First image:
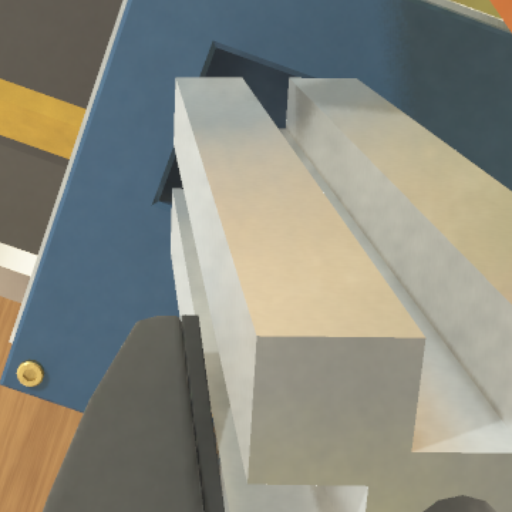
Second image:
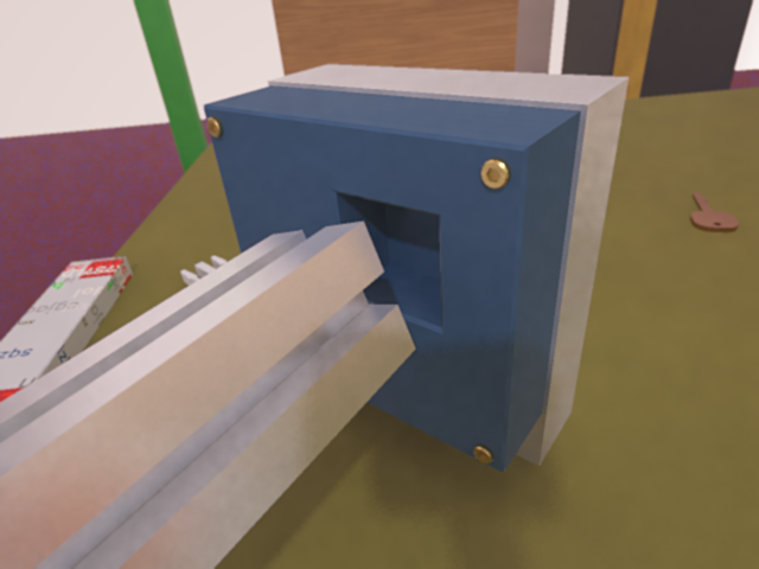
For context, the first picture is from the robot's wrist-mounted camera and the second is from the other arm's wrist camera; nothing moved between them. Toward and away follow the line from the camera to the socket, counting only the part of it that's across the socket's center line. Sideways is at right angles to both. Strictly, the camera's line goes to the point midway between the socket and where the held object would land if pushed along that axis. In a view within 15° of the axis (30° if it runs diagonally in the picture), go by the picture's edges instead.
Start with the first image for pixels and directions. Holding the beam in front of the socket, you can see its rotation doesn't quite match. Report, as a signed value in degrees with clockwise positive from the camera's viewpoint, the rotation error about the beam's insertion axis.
-19 degrees
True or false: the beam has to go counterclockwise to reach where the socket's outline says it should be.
False.
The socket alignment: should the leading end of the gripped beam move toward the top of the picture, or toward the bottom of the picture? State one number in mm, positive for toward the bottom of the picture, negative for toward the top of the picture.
1.7
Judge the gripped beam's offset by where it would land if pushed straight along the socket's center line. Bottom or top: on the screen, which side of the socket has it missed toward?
top
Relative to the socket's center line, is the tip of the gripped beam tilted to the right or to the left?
Left
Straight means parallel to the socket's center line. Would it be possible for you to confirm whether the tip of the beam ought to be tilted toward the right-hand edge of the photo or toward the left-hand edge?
It ought to be tilted toward the right-hand edge.
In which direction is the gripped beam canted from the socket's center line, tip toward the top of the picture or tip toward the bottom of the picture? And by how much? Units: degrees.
1° down
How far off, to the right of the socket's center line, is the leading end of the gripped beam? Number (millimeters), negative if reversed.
-1.7
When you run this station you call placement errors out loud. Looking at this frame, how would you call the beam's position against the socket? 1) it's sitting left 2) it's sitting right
1
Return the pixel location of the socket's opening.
(262, 154)
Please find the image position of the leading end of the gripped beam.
(260, 166)
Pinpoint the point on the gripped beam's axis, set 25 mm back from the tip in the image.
(279, 202)
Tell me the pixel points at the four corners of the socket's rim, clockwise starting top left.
(216, 48), (372, 104), (306, 254), (158, 202)
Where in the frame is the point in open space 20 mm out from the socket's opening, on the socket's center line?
(270, 180)
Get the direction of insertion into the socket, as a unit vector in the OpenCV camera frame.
[0.08, -0.39, 0.92]
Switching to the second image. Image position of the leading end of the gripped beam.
(341, 289)
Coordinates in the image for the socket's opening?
(386, 261)
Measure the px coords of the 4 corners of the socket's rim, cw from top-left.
(333, 193), (436, 218), (439, 329), (347, 294)
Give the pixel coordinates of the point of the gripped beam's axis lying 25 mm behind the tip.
(258, 356)
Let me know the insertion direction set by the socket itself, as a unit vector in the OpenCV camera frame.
[0.61, -0.46, 0.64]
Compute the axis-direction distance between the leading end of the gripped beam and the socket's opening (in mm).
17.8
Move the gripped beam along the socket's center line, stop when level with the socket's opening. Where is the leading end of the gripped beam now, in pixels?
(389, 255)
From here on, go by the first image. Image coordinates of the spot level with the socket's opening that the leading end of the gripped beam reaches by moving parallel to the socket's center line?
(254, 145)
